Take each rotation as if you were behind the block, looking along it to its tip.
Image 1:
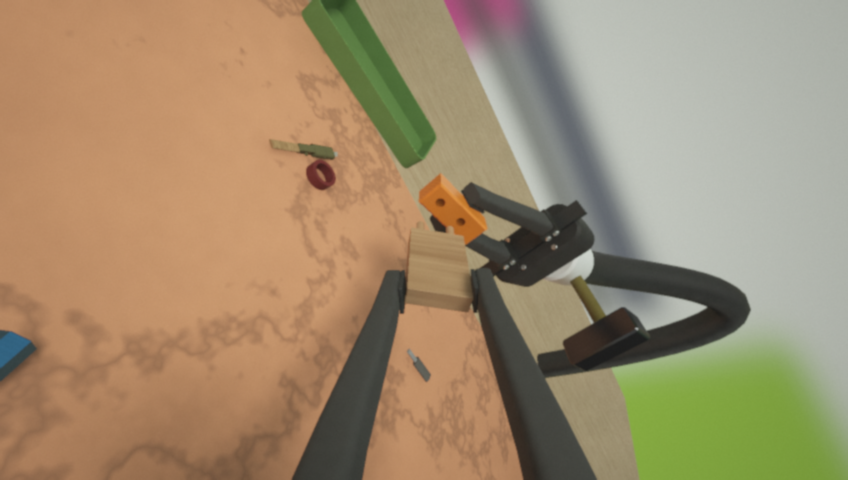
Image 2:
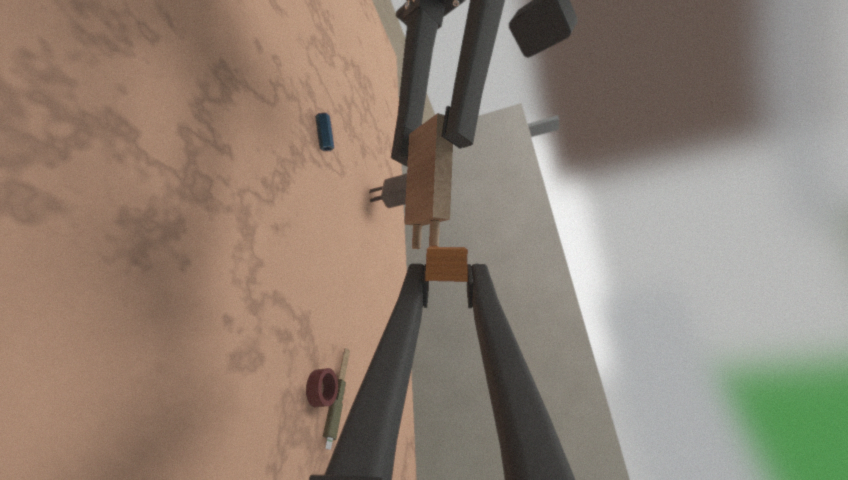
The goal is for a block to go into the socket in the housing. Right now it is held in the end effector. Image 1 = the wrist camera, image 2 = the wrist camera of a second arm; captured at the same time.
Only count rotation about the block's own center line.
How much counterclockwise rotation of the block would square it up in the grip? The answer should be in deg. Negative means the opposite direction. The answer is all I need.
13.4

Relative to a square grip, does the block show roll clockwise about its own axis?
Yes

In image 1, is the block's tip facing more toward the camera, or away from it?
Away
